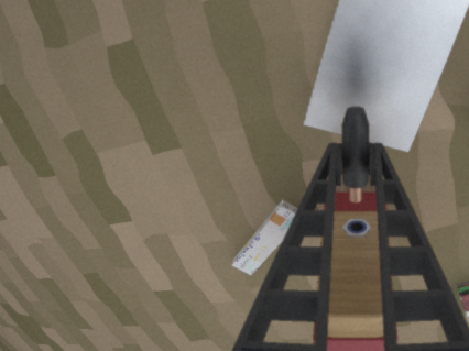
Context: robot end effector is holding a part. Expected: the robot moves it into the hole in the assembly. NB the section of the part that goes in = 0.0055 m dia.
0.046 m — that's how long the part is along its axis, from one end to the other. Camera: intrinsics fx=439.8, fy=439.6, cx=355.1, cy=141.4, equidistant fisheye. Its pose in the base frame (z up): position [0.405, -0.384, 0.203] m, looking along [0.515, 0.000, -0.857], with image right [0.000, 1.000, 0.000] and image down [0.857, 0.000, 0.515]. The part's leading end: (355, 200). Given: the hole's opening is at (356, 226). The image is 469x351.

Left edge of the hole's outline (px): (350, 226)
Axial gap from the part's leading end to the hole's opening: 13.3 mm
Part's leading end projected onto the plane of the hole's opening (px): (355, 221)
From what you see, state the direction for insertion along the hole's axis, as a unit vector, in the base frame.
[1.00, 0.00, 0.00]
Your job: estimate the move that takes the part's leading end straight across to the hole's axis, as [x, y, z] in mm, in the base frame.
[0.0, 0.6, 3.7]
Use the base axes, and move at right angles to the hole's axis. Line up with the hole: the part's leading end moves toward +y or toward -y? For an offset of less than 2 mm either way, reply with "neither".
neither
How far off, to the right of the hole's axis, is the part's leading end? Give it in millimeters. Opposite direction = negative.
-0.6
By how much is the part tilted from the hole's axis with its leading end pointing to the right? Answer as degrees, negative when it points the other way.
0.0
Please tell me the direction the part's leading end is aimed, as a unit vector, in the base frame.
[1.00, 0.00, 0.00]
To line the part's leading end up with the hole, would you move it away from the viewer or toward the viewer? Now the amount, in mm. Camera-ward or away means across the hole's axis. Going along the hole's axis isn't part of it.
3.7 mm toward
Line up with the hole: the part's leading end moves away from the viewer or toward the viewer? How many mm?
3.7 mm toward
